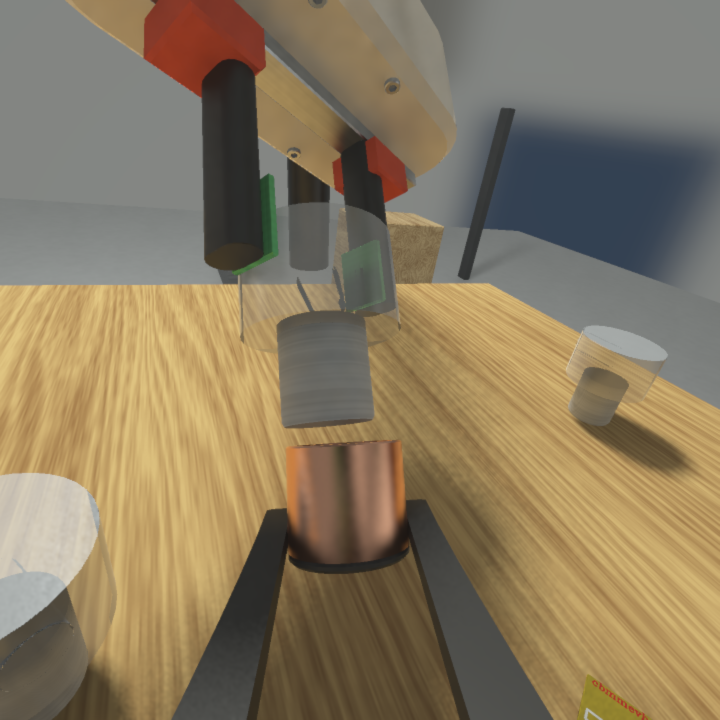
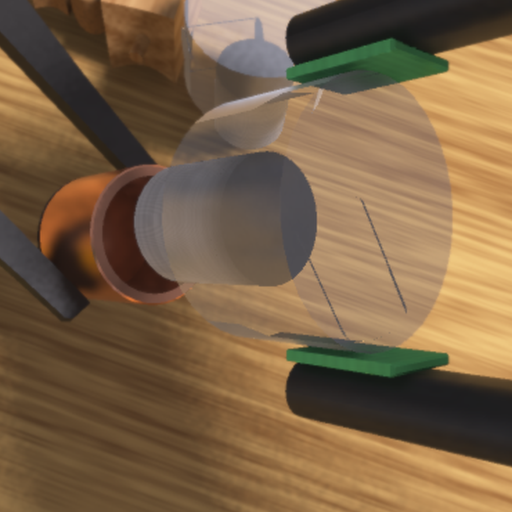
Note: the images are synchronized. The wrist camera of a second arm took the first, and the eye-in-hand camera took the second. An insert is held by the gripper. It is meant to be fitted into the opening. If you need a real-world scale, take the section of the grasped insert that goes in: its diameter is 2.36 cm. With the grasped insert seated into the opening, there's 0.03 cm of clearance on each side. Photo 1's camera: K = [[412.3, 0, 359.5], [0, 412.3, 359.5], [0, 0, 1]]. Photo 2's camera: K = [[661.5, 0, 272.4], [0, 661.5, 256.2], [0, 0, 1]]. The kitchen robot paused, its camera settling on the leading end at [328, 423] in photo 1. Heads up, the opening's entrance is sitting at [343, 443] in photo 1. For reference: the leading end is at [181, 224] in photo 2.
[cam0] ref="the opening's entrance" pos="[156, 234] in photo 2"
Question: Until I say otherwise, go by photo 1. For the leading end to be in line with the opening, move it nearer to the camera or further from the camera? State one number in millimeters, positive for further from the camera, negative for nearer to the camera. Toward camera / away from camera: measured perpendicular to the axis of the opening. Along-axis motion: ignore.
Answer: -0.3

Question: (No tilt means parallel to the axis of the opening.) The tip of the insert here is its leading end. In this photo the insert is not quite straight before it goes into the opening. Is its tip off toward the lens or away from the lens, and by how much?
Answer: Toward the lens, 2°

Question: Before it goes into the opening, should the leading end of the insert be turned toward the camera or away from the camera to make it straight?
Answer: away

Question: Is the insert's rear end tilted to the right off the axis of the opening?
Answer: no

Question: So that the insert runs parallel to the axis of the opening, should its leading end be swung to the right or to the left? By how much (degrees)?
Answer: left, 2°
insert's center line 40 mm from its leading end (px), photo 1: [317, 277]
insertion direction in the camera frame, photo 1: [0.06, 0.98, -0.18]
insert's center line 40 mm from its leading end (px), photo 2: [332, 215]
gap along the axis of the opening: 5.0 mm
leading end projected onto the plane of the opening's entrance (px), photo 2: [168, 225]
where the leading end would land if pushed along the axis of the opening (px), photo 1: [329, 443]

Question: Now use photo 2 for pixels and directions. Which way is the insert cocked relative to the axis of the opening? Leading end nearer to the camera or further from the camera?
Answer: nearer

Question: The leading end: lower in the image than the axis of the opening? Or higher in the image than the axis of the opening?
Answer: higher

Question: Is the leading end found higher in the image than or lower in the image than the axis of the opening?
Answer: higher
